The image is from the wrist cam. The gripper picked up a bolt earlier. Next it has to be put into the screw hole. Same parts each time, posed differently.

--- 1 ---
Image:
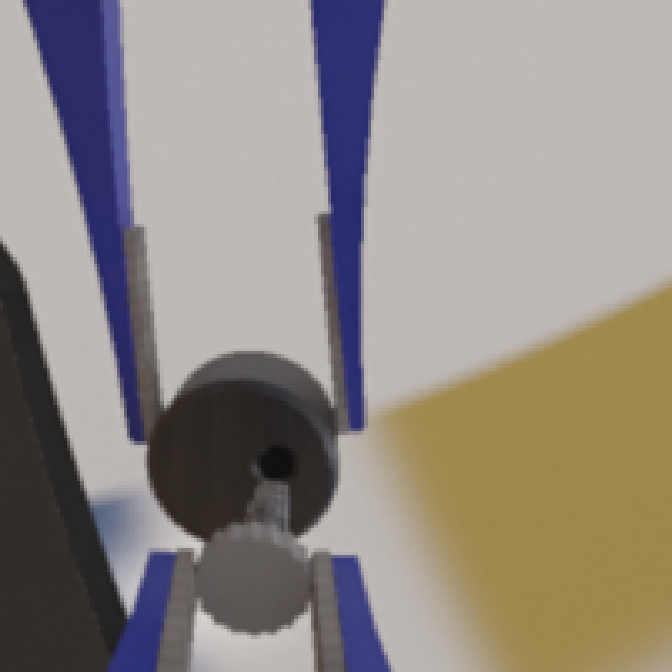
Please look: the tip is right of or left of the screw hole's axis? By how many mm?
right, 0.1 mm
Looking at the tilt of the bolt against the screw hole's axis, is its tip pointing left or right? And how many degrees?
right, 1°
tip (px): (271, 498)
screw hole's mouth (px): (276, 466)
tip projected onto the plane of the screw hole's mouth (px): (276, 466)

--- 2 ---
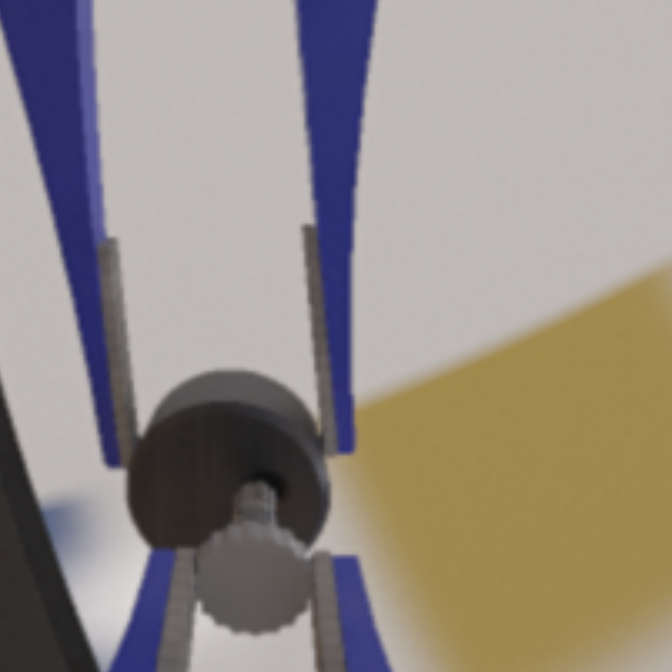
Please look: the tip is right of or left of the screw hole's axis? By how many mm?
left, 1.4 mm
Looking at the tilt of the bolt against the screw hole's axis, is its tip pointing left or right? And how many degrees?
0°
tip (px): (255, 498)
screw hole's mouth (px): (264, 492)
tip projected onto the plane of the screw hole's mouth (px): (256, 485)

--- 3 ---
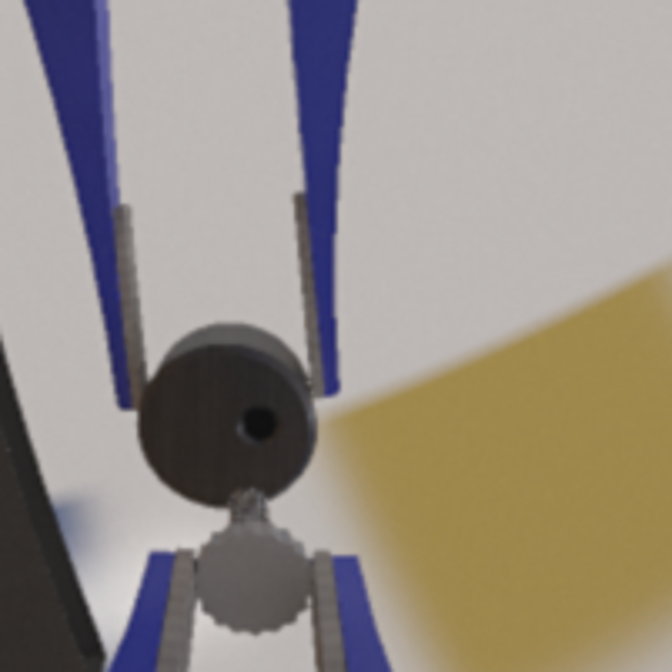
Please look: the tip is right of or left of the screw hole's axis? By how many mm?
left, 1.3 mm
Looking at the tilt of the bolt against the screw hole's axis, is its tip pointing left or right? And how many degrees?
left, 2°
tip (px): (248, 505)
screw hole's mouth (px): (259, 426)
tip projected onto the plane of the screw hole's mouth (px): (251, 453)

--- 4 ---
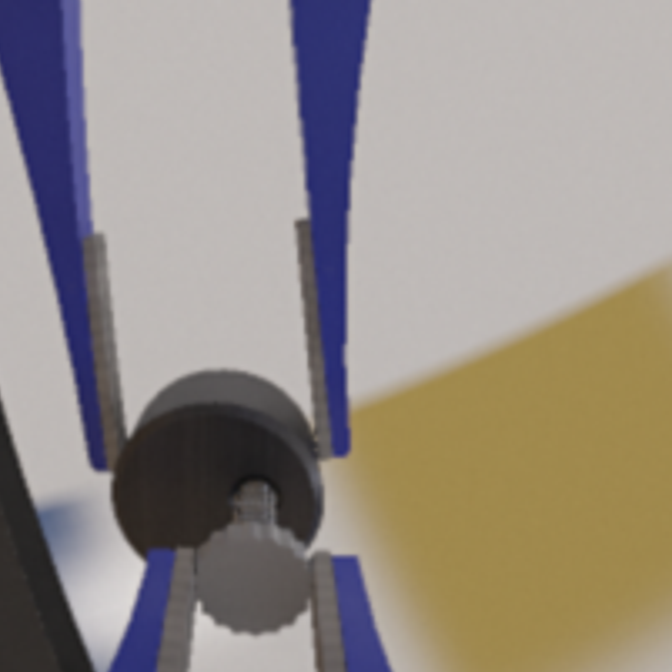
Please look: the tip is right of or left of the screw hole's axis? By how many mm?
0.0 mm
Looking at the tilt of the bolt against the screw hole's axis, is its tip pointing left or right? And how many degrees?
0°
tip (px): (255, 498)
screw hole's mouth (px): (255, 497)
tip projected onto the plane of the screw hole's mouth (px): (255, 497)

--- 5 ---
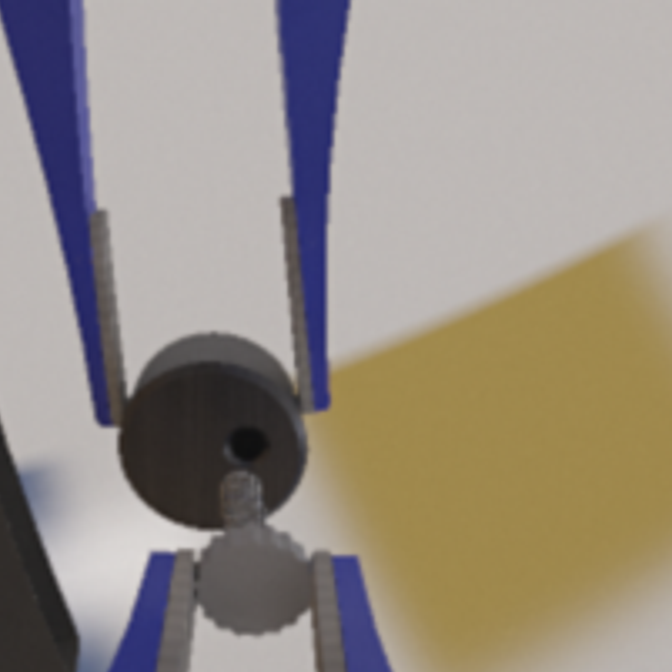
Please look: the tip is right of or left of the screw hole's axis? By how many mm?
left, 1.3 mm
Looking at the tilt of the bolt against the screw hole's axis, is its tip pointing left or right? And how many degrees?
left, 2°
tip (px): (240, 487)
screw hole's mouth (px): (247, 447)
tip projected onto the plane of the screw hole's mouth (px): (239, 446)
